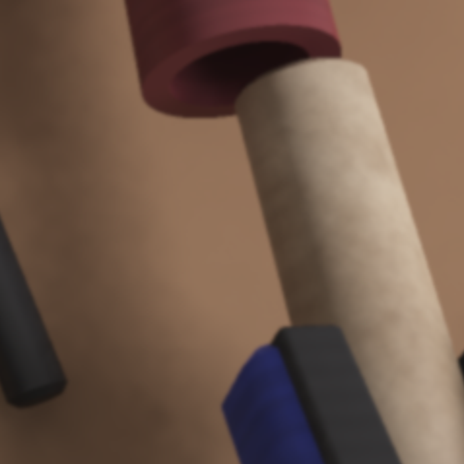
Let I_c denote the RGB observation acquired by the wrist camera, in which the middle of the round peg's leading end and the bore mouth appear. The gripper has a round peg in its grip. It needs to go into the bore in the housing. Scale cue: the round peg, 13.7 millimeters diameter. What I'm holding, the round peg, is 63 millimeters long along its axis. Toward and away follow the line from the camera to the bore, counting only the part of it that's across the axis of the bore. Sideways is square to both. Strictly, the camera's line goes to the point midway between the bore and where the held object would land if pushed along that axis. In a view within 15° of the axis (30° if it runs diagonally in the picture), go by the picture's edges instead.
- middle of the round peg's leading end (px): (297,86)
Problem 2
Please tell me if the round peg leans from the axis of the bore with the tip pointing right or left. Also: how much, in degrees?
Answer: left, 1.6°
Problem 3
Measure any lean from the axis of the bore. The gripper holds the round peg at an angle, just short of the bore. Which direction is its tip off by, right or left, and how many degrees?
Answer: Left, 1.6 degrees
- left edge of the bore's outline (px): (170,92)
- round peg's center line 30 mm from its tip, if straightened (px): (362,345)
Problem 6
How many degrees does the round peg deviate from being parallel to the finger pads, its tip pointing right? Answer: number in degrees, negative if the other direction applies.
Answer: -1.7
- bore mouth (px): (238,75)
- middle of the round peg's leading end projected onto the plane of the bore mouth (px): (294,71)
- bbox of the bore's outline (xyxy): [170, 40, 310, 106]
